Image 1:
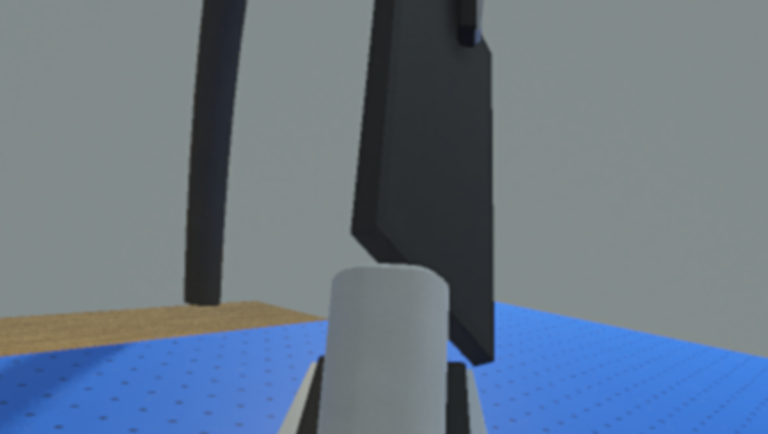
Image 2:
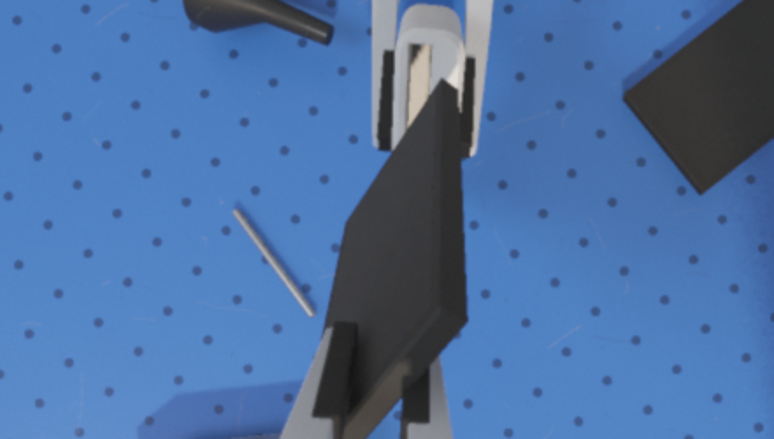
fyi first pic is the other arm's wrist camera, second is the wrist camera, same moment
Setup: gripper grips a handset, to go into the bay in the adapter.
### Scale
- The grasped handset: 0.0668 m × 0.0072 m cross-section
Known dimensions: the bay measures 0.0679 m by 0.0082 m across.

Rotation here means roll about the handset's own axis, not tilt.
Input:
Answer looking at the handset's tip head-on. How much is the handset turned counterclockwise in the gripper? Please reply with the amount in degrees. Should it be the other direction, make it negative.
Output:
30
